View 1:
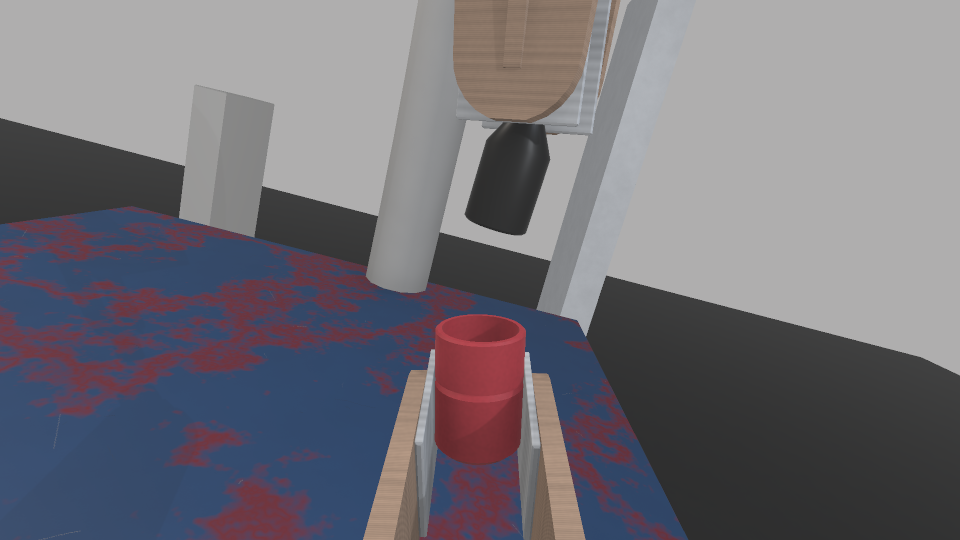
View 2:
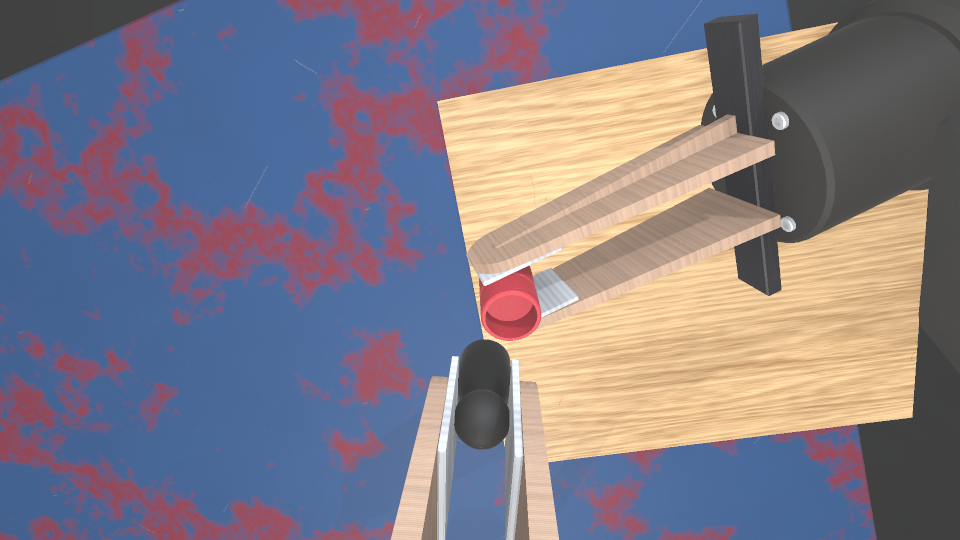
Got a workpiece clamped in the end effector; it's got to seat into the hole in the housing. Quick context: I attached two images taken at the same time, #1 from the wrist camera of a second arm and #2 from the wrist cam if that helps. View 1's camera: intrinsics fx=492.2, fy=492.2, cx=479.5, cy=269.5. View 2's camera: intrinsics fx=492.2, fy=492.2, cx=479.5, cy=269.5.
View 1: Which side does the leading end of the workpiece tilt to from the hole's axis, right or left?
left

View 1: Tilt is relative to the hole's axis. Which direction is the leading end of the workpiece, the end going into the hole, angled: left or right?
left

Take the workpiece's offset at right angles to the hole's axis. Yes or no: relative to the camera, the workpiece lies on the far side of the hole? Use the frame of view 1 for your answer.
Yes

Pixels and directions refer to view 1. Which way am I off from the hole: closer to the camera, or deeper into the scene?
Deeper into the scene.

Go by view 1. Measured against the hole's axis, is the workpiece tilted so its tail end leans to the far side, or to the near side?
near side

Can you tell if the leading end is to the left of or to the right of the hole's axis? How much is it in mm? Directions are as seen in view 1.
right, 2.1 mm

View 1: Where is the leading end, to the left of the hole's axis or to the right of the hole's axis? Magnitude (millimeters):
right, 2.1 mm

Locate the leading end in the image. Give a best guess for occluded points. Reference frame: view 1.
(494, 225)

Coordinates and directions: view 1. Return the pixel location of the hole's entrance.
(480, 327)

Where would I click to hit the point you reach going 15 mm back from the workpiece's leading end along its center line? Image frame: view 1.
(518, 149)

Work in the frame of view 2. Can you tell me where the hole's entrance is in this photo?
(511, 317)

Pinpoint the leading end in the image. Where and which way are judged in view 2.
(485, 362)

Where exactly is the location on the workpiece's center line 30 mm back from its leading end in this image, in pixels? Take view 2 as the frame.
(481, 430)

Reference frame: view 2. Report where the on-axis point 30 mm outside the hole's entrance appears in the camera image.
(522, 393)

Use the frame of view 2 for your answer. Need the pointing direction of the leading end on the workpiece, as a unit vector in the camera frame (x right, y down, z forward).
[0.03, -0.24, 0.97]

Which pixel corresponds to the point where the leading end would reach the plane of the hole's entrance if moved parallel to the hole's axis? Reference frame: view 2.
(482, 319)

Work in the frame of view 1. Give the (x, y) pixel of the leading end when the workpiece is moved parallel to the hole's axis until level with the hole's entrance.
(491, 315)
